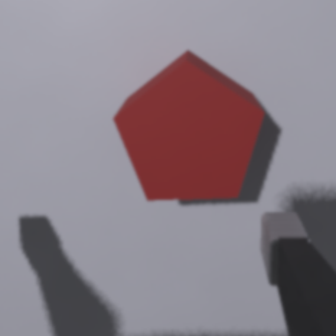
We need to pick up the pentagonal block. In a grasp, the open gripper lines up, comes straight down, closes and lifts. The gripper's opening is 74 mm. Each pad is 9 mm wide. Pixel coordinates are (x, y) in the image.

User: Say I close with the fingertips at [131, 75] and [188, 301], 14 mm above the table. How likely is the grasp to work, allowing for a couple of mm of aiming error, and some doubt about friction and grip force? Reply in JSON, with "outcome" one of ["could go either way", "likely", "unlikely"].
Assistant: {"outcome": "could go either way"}
